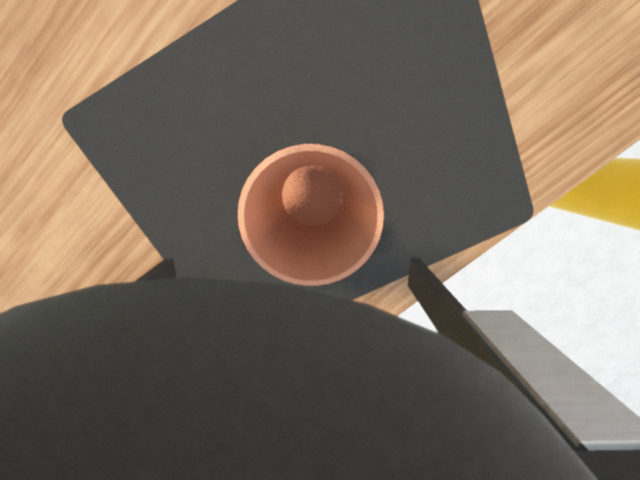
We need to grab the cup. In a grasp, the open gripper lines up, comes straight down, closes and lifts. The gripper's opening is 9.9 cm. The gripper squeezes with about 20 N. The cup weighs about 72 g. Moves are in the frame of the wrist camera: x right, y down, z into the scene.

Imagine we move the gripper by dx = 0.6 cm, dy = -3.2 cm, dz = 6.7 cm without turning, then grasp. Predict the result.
It's held firmly, and lifts cleanly.

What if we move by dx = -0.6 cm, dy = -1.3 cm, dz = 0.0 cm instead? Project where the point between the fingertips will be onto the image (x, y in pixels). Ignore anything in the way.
(280, 242)

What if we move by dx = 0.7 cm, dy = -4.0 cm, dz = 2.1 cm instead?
(310, 187)

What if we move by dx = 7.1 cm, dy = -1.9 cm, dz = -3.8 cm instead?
(522, 223)

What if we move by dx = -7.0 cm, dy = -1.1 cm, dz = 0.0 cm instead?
(129, 246)
